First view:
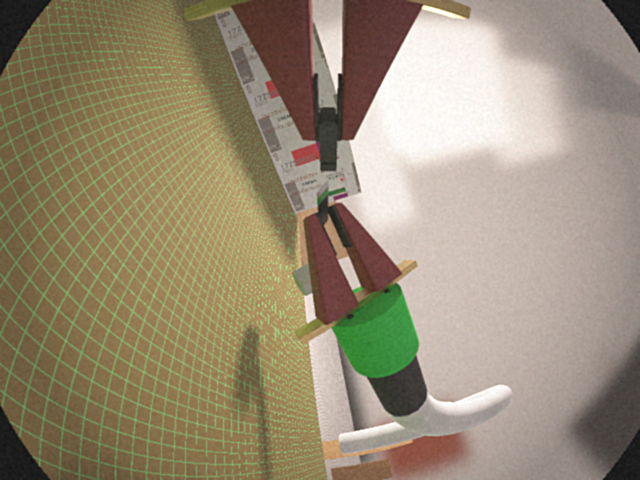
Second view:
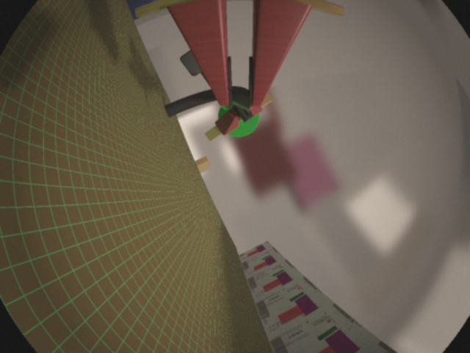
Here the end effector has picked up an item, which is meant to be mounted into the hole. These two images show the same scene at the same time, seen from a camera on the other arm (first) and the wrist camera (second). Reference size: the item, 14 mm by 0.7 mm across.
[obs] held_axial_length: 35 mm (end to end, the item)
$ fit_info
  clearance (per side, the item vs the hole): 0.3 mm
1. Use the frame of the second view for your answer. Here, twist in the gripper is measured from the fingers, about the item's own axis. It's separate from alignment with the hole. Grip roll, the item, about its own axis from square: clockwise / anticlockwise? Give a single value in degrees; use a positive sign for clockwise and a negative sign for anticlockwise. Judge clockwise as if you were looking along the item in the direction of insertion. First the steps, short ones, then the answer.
Across its tip, its midline runs from (233, 103) to (248, 111)
Square in the fingers, that would run from (232, 107) to (249, 107)
So it's rolled about 29° clockwise
Answer: 29

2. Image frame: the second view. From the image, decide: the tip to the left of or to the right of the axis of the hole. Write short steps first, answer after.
Tip at (241, 107), hole at (243, 108)
Gap along the axis ≈ 19.8 mm
Pushed straight in, it lands at (240, 110)
Its miss has a component of 3.2 px to the left
Scale that way ≈ 1.1 px/mm
Offset = 3.2 / 1.1 = 2.9 mm
Answer: Left

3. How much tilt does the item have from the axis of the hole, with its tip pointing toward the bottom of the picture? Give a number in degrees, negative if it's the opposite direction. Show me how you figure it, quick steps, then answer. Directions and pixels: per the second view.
Tip at (241, 107)
30 mm back along its center line: (241, 97)
If it were straight, that would be at (243, 99)
The difference has a component of 2.8 px toward the top of the picture
At about 1.53 px/mm, that's 2.8 / 1.53 = 1.8 mm
Its rear end leans asin(1.8 / 30) = 3° that way, so its tip points toward the bottom of the picture
Answer: 3

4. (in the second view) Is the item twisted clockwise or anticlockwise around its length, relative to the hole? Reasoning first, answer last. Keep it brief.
Across its tip, its midline runs from (233, 103) to (248, 111)
Matched to the hole, that would run from (236, 100) to (246, 114)
So it's rolled about 28° anticlockwise
Answer: Anticlockwise

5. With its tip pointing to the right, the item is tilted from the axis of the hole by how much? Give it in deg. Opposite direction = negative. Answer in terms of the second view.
2

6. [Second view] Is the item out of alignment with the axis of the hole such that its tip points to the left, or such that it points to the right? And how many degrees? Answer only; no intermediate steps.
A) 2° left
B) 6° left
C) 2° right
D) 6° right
C
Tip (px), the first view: (322, 186)
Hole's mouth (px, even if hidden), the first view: (328, 160)
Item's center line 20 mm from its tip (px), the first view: (323, 210)
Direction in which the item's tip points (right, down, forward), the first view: [-0.01, -0.63, -0.78]
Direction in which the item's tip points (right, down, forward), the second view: [0.00, -0.19, 0.98]
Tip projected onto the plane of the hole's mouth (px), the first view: (321, 160)
